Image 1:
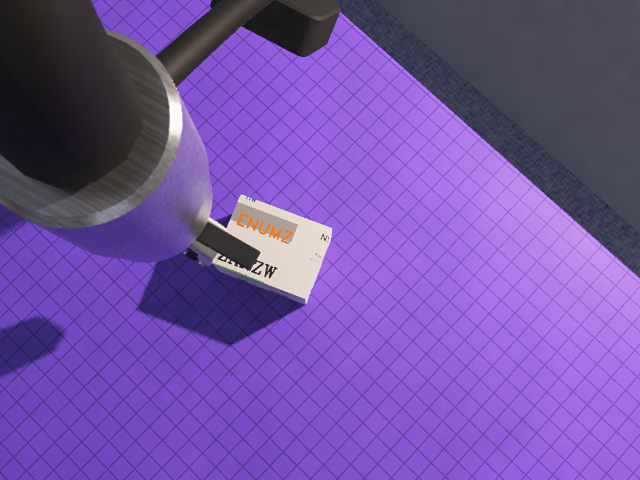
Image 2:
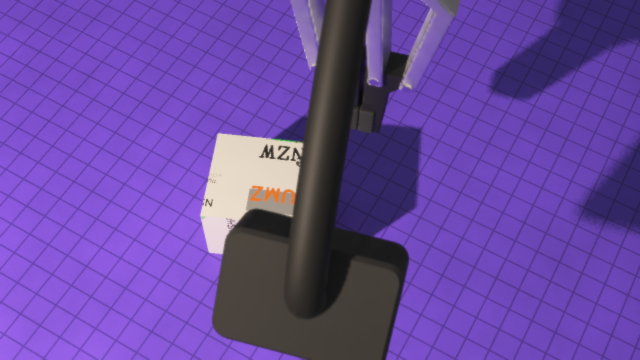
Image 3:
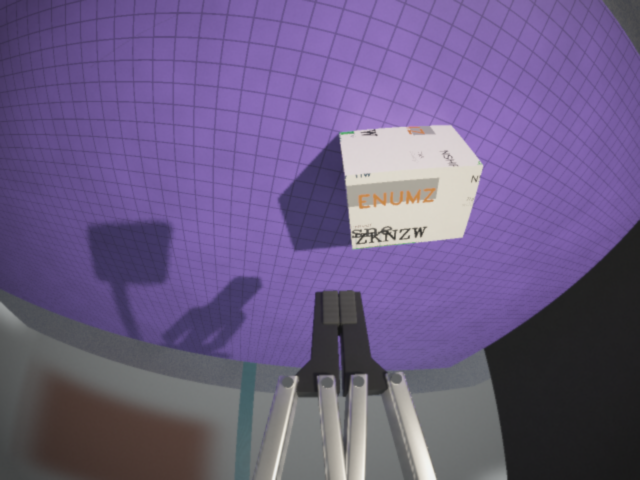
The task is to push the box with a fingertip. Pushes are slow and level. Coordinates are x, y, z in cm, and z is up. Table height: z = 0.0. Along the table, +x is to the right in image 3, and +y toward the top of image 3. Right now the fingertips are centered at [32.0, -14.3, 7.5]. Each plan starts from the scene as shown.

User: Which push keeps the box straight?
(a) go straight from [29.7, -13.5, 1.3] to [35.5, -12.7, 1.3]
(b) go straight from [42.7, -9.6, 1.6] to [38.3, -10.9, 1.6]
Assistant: (b)

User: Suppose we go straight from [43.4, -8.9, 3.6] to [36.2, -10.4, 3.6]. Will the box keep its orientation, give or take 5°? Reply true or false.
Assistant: false

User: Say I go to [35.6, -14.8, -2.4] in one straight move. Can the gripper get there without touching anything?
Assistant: No

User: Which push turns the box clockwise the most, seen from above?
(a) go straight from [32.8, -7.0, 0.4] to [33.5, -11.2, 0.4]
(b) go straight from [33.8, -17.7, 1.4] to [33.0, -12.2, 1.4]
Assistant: (b)

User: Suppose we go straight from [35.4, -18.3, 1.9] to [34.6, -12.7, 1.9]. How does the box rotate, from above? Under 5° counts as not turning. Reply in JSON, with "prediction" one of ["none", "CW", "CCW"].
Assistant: {"prediction": "CW"}

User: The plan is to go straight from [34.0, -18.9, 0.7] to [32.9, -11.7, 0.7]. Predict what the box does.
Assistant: It slides, and turns clockwise by about 40° (seen from above).

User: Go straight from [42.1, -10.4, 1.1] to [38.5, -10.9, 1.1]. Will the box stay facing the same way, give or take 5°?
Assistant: Yes.

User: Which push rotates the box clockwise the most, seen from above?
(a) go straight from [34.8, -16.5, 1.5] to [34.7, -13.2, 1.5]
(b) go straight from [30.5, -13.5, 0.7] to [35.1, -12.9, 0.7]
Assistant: (a)

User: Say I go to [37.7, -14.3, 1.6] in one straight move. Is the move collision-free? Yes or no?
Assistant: No

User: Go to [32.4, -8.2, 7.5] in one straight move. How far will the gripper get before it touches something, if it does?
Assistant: All the way

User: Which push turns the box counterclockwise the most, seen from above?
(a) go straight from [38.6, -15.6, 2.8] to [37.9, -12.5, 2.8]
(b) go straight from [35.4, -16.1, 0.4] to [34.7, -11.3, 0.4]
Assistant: (a)
